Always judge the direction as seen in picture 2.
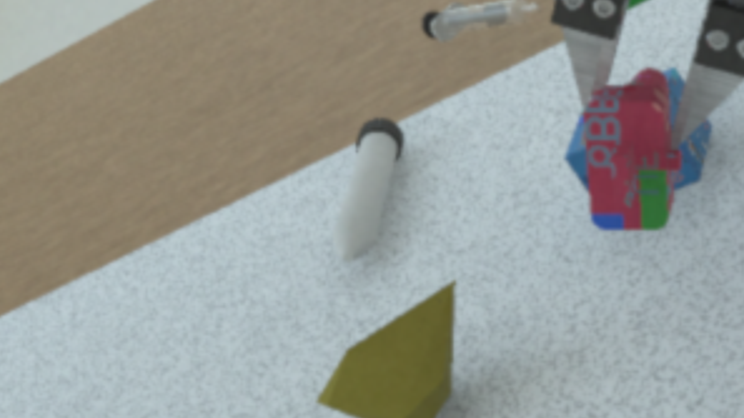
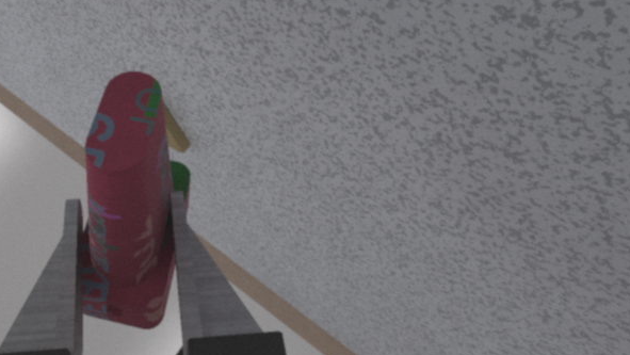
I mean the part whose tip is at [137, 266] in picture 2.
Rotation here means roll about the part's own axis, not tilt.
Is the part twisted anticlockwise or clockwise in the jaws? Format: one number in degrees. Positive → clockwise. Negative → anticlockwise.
17
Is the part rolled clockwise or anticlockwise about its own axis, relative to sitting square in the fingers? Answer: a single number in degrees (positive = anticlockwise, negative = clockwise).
-17
